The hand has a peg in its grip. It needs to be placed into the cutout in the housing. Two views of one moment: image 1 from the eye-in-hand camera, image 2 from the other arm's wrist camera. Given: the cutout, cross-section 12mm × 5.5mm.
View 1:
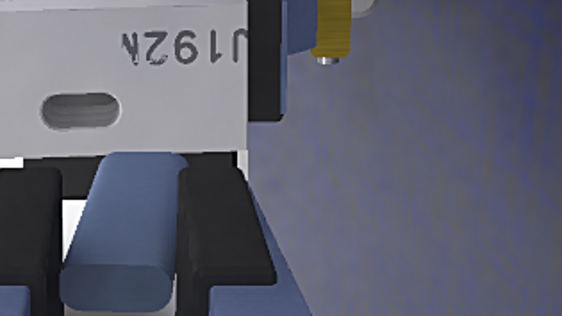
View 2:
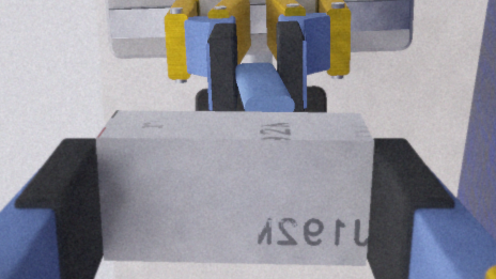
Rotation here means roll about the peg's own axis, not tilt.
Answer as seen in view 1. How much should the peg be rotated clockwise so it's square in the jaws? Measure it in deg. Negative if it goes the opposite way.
+2
